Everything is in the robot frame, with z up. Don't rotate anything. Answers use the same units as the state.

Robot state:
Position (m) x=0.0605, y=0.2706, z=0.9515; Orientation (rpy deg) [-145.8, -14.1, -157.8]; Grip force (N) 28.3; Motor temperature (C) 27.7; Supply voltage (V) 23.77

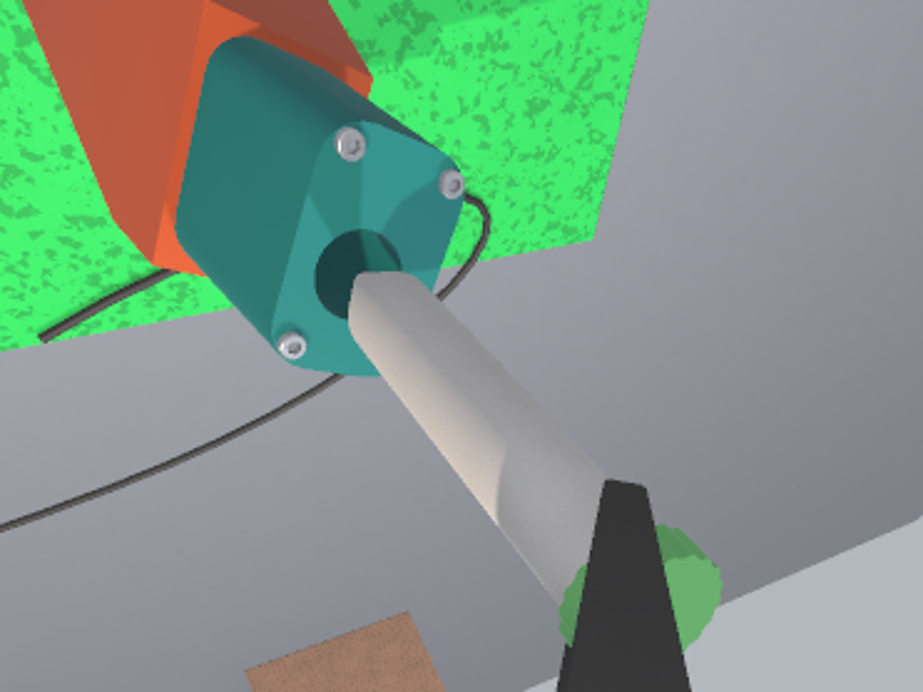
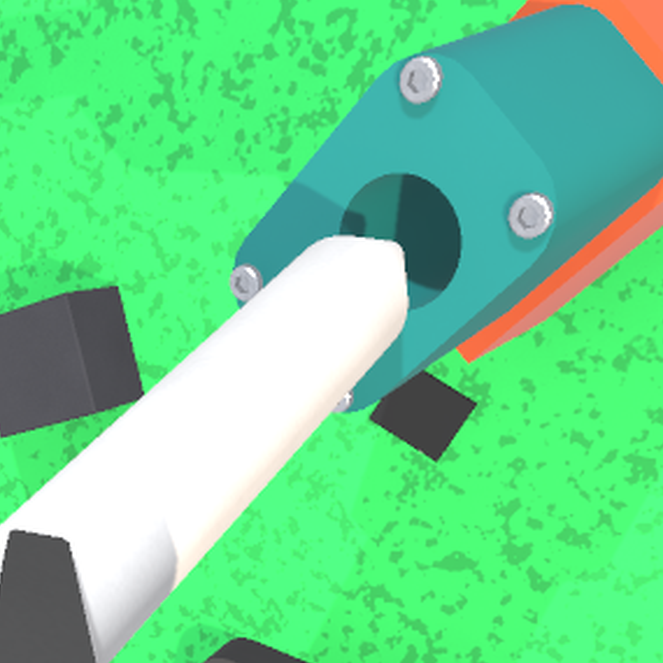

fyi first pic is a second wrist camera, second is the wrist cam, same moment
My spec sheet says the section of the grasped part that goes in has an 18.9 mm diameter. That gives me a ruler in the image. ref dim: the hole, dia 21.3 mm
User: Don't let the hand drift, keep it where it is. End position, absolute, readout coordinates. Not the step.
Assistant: x=0.0605, y=0.2706, z=0.9515
